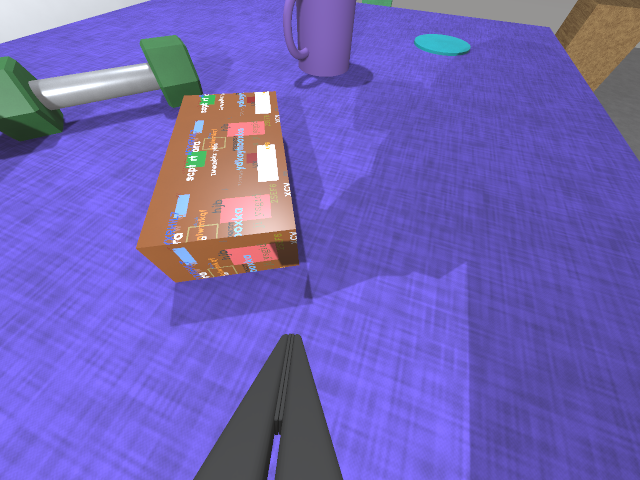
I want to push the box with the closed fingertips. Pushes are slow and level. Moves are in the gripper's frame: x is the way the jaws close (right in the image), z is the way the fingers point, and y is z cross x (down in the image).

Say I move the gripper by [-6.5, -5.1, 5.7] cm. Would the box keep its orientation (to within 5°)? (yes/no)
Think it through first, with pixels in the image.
The push goes from [291, 338] to [200, 214].
In the image, it goes mostly up.
The center of mass is at [234, 169].
The push's line passes left of the center of mass.
Pushing up, left of the center of mass, turns it clockwise.
Answer: no

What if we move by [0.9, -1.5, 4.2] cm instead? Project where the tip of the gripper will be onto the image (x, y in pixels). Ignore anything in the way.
[312, 275]

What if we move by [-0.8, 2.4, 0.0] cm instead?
[275, 379]

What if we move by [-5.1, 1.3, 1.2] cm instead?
[197, 346]

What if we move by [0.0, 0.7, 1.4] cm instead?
[294, 332]

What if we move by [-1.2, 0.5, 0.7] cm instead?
[269, 337]

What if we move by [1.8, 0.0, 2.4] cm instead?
[326, 311]
